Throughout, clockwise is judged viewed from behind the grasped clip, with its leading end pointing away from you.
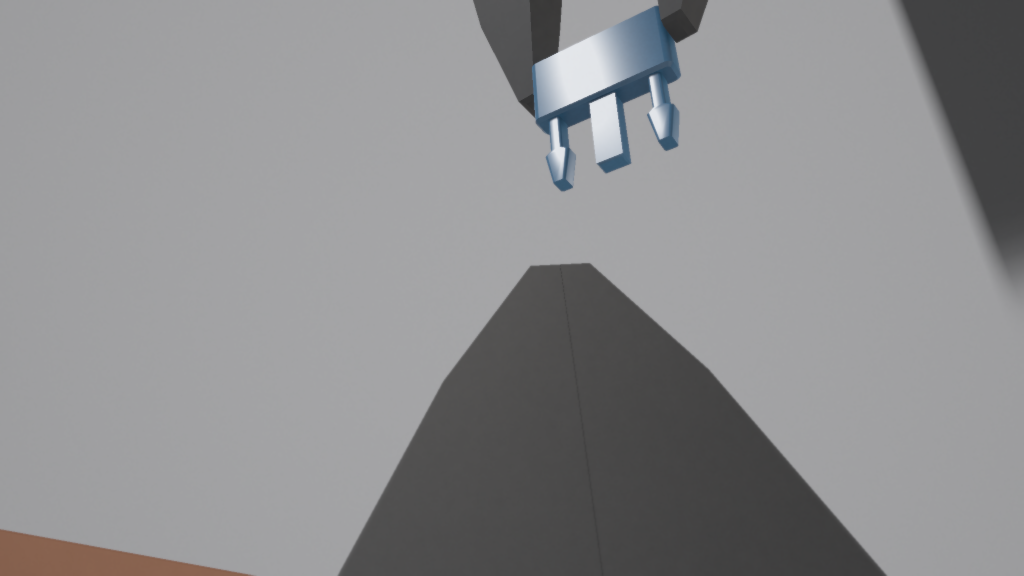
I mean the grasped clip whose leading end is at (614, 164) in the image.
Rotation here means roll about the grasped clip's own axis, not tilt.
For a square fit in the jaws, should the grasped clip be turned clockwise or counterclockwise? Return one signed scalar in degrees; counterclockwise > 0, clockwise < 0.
-6

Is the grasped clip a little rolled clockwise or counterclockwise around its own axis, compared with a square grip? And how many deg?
counterclockwise, 6 degrees
